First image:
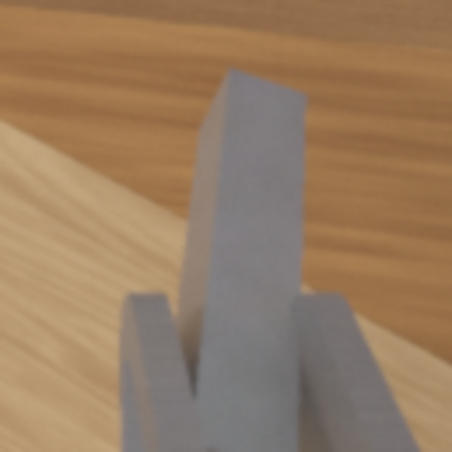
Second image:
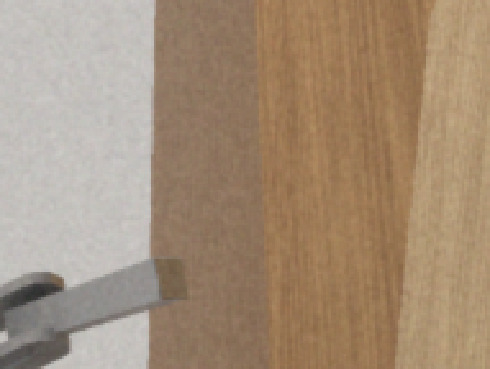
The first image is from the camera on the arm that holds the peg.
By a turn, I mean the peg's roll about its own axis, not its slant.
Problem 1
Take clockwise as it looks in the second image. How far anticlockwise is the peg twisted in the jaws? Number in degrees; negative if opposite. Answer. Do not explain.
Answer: 15

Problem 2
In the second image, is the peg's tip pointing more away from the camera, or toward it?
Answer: Toward

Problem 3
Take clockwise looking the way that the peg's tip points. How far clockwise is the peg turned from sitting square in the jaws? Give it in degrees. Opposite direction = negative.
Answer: 15

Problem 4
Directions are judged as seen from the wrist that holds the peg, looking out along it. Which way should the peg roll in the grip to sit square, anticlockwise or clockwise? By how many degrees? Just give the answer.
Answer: 15 degrees anticlockwise
